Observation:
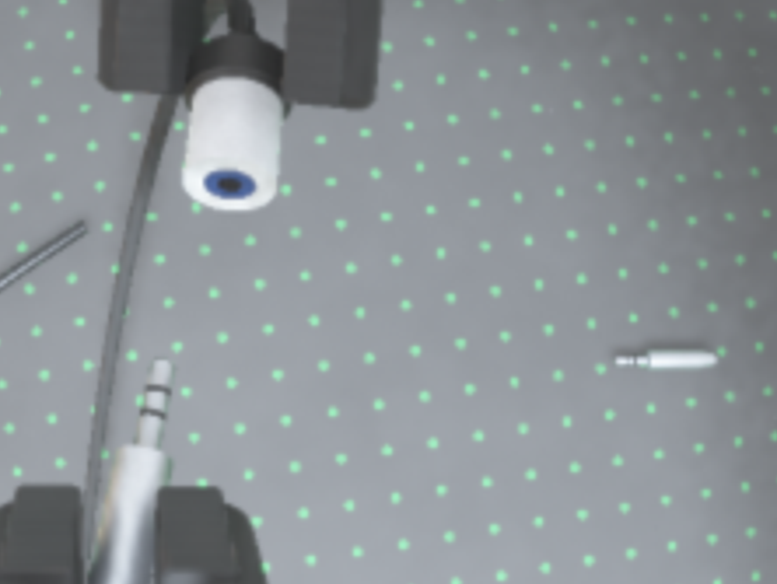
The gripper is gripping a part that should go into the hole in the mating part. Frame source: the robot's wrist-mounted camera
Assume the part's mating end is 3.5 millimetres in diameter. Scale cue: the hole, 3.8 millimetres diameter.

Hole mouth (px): x=229, y=184
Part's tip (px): x=164, y=361
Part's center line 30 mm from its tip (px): x=120, y=575
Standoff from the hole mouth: 28.2 mm
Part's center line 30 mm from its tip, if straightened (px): x=136, y=577
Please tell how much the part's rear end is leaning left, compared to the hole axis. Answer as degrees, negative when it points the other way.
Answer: +4
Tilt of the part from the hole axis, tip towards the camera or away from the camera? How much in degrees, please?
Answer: 0°
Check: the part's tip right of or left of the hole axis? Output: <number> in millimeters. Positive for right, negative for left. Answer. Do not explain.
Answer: -6.2
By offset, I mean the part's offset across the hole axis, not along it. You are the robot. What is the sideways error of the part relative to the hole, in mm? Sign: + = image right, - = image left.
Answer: -6.2 mm
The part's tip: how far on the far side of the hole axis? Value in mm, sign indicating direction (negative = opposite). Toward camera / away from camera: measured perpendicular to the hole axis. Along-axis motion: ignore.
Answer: +3.0
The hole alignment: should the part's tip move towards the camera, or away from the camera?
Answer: Towards
